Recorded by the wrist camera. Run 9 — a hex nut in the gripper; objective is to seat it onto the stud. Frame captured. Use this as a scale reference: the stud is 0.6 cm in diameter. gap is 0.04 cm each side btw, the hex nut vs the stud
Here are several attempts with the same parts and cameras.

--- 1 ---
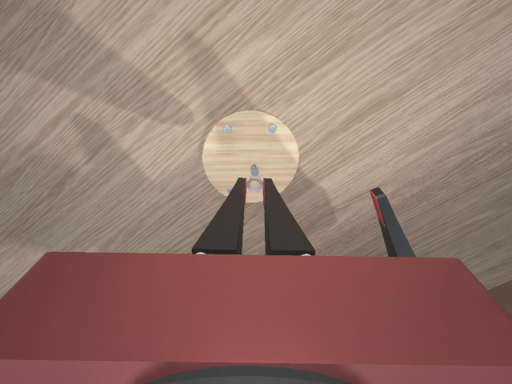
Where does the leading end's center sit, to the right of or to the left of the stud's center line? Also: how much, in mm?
0.0 mm
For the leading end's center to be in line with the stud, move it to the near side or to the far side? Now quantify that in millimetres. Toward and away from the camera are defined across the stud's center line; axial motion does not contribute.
far side, 3.5 mm
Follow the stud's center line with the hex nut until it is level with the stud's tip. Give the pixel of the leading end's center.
[254, 168]
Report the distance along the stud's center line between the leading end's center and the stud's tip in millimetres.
25.2 mm

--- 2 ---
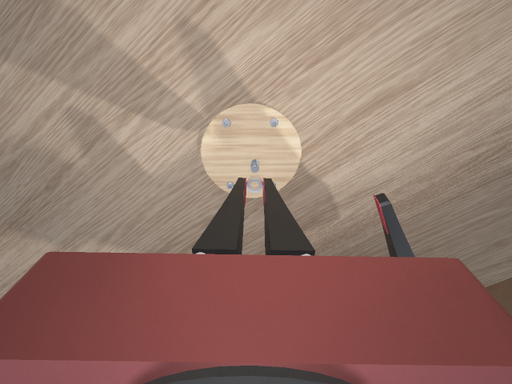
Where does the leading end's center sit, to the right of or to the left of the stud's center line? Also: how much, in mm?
0.0 mm
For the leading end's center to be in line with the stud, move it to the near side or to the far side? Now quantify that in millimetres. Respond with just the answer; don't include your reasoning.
0.0 mm
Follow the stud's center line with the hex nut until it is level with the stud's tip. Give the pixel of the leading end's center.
[254, 169]
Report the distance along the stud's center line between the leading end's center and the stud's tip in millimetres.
19.7 mm

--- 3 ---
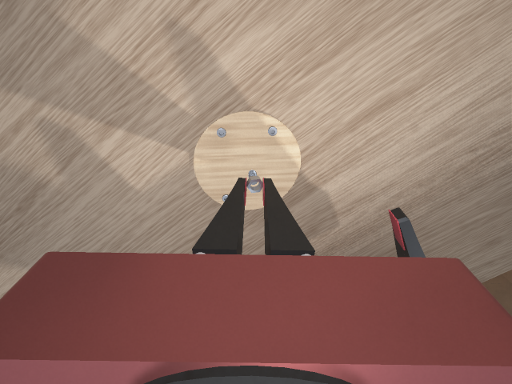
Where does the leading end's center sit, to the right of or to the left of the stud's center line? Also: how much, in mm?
right, 0.3 mm
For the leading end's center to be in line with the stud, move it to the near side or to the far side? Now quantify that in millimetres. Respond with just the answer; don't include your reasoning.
far side, 1.7 mm
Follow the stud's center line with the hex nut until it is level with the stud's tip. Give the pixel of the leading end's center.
[253, 178]
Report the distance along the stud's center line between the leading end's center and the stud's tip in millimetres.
4.7 mm

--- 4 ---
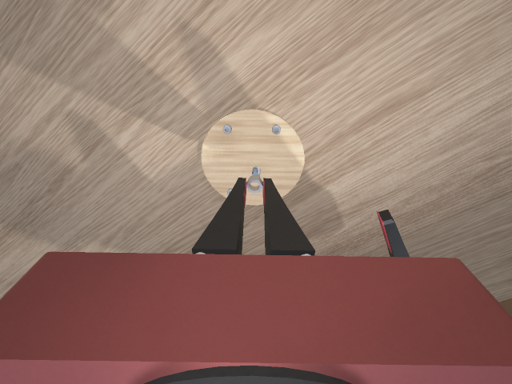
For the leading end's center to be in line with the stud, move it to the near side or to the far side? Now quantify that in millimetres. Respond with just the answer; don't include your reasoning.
far side, 2.5 mm
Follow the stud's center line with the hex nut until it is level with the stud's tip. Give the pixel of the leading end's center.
[255, 174]
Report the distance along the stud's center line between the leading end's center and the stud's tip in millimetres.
11.9 mm

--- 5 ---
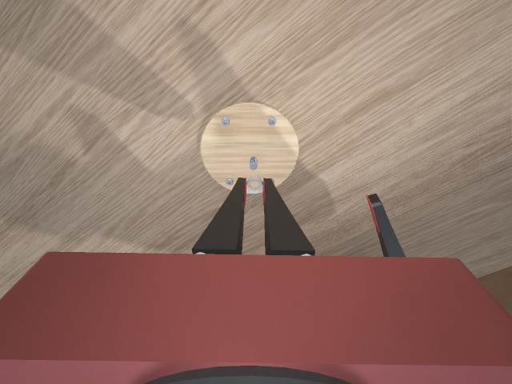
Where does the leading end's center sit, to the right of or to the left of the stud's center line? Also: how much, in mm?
right, 1.2 mm
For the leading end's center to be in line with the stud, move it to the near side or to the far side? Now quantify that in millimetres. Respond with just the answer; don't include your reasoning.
far side, 1.7 mm
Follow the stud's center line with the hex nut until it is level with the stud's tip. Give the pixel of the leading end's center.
[255, 164]
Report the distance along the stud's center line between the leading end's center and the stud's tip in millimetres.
25.1 mm

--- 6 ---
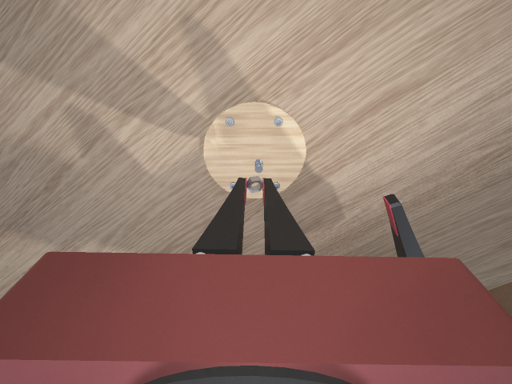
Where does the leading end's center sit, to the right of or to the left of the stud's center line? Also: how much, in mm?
left, 3.2 mm
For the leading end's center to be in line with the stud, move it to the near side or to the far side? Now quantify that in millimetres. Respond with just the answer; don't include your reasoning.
near side, 1.5 mm
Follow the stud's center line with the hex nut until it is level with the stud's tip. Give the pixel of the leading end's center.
[254, 171]
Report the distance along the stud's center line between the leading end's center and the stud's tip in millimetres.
16.1 mm

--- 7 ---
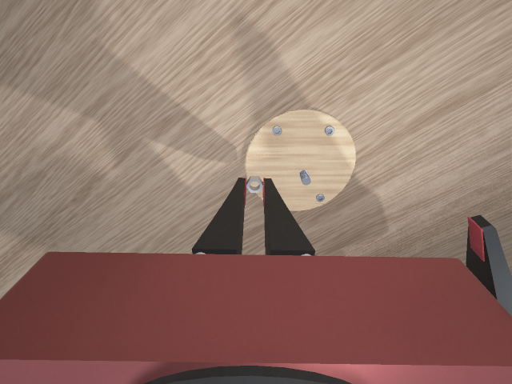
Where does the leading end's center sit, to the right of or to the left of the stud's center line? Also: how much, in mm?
left, 33.4 mm
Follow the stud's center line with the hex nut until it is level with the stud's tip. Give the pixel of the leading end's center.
[254, 181]
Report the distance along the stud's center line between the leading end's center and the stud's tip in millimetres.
0.8 mm

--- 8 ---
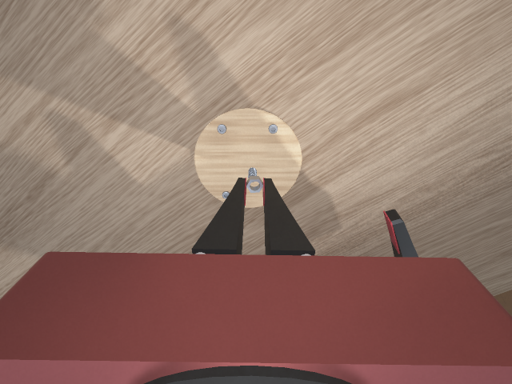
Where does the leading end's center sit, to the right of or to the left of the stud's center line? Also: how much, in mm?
right, 1.3 mm
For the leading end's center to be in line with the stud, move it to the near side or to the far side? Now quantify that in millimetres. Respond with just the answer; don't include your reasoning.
0.0 mm
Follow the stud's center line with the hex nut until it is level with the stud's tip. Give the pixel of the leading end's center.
[254, 178]
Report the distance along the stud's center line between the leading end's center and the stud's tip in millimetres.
5.2 mm
